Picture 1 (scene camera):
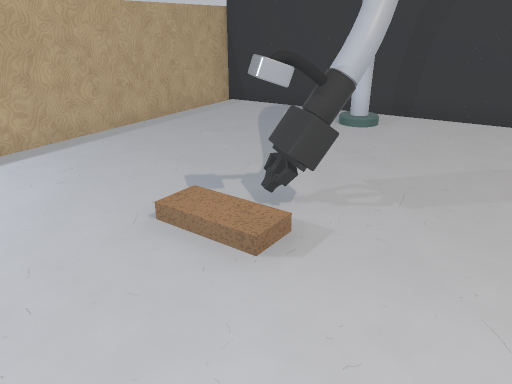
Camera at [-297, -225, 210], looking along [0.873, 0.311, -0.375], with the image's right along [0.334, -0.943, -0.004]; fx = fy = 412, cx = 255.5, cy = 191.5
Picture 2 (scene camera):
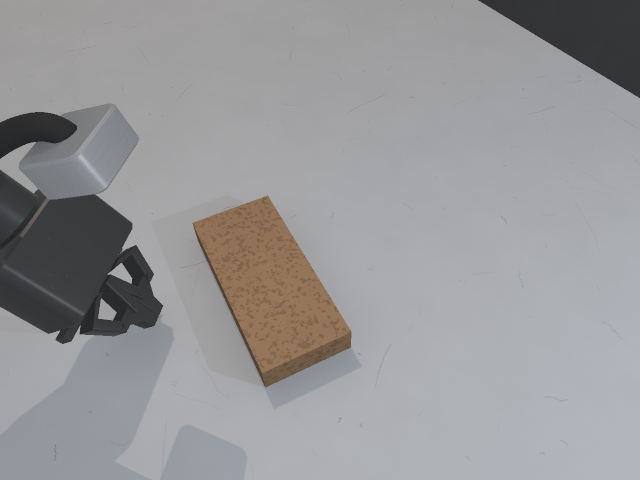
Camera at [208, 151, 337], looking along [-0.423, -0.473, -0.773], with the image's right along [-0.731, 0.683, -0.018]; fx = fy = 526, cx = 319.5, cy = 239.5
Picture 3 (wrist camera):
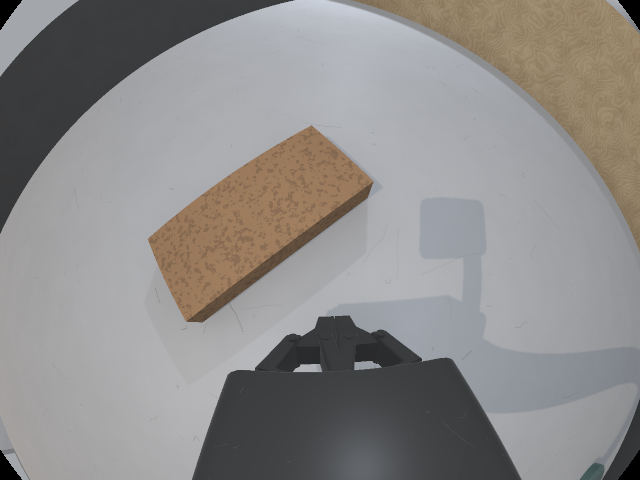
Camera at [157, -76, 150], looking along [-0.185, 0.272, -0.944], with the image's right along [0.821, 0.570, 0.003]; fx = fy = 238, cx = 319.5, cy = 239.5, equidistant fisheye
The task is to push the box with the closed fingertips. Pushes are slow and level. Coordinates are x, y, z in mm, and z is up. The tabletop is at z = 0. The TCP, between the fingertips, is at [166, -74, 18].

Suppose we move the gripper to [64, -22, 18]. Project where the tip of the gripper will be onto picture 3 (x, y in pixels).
[253, 168]

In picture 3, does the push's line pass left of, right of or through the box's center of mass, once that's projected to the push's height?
Right of it

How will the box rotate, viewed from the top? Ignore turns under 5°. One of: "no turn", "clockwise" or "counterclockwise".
counterclockwise

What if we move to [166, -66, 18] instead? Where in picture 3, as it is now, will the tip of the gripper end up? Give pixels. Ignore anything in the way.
[342, 312]
